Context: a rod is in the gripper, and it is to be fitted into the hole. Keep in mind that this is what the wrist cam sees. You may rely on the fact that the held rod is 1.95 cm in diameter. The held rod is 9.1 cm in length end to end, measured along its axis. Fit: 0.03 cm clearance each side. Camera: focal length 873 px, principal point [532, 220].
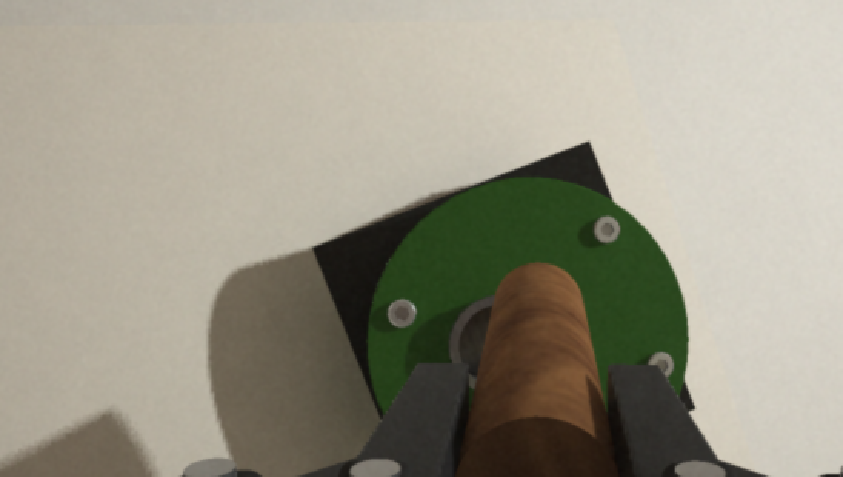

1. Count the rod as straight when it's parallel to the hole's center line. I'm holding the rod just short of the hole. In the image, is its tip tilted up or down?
Up
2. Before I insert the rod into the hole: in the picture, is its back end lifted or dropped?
Dropped
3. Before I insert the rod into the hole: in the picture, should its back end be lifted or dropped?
Lifted
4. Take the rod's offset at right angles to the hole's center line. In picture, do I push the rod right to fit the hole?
No
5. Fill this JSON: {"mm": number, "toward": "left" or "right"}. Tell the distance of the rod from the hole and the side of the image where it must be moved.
{"mm": 4.6, "toward": "left"}
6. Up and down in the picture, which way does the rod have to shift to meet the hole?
Down
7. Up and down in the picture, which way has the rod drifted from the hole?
Up
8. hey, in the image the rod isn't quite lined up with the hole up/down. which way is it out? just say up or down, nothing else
up
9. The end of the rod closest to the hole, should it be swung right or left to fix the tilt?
It should be swung left.
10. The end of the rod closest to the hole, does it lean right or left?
It leans right.
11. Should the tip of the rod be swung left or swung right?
It should be swung left.
